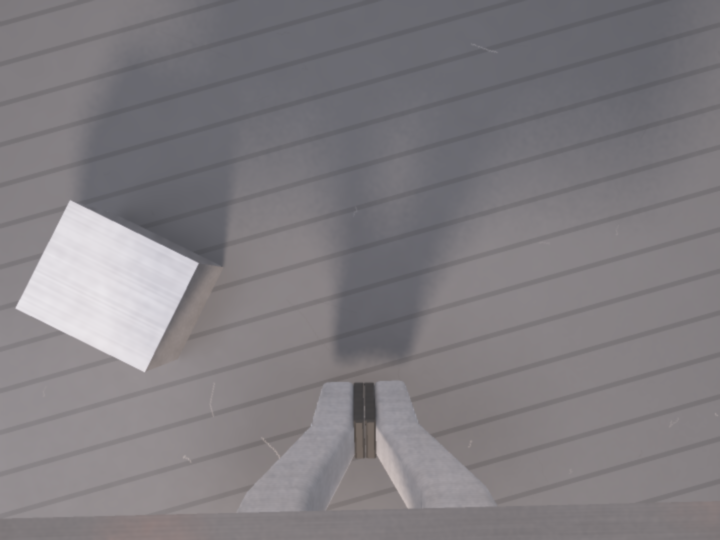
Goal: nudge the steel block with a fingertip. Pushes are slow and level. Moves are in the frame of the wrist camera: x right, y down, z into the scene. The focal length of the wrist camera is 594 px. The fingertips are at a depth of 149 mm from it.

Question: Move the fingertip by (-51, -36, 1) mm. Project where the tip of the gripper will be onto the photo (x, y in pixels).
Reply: (163, 258)

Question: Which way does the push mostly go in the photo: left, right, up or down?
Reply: left

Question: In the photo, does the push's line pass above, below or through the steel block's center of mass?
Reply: Above it

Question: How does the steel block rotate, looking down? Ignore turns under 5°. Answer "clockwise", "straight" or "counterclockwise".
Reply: counterclockwise

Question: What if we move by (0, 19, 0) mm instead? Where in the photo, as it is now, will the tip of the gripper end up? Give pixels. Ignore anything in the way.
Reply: (364, 477)

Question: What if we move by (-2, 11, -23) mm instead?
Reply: (353, 477)

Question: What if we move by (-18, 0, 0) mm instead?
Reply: (292, 401)
